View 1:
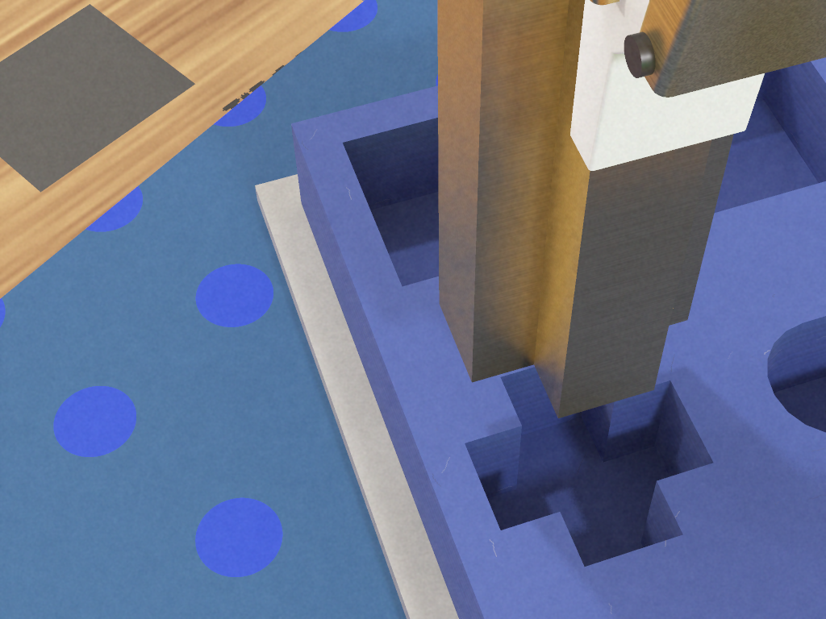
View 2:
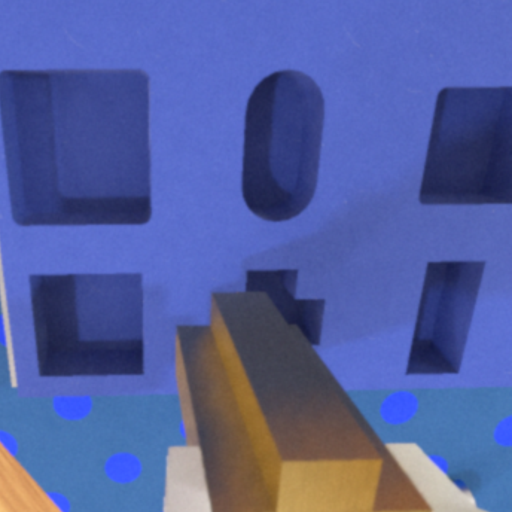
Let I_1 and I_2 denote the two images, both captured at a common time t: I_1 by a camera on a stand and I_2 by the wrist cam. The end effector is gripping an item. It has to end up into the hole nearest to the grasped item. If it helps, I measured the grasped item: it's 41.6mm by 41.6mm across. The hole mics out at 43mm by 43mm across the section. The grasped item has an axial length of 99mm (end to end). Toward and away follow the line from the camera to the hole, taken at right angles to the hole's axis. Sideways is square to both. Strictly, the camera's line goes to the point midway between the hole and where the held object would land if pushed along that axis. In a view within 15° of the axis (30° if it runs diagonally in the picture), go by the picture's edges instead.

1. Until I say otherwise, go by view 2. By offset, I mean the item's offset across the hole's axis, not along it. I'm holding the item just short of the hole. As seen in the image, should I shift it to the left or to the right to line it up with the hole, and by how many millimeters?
To the right, 15.1 mm
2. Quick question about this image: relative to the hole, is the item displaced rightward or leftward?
It's displaced leftward.
